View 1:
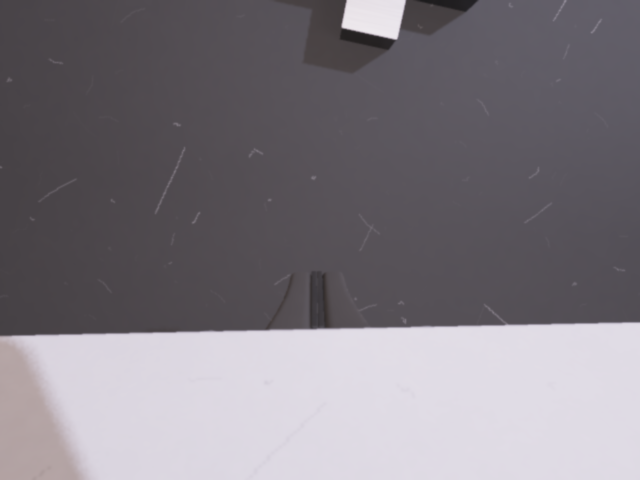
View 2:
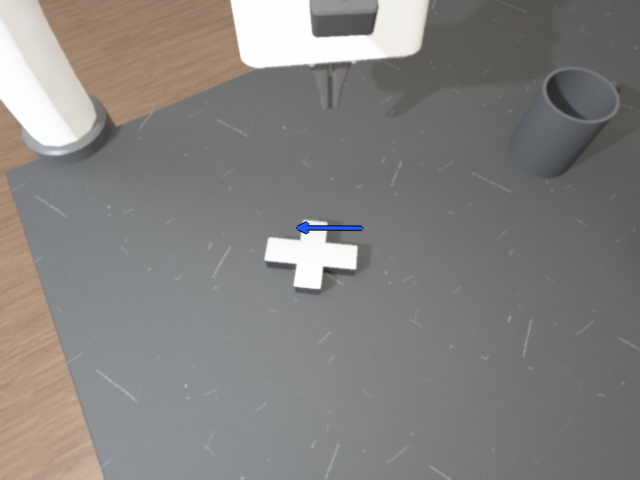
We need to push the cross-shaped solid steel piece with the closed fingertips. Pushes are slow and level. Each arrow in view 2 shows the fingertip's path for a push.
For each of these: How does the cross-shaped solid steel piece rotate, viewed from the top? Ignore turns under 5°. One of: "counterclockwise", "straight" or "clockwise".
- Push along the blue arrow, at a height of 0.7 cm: counterclockwise
